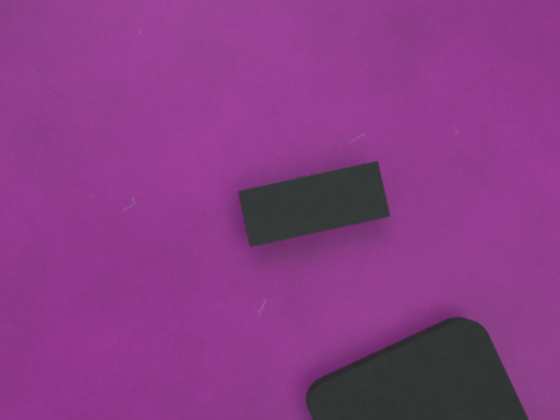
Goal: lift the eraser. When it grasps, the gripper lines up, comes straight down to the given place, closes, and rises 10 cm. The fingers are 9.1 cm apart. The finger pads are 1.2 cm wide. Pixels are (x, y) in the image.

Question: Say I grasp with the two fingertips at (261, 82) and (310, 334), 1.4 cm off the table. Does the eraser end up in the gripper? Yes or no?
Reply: No
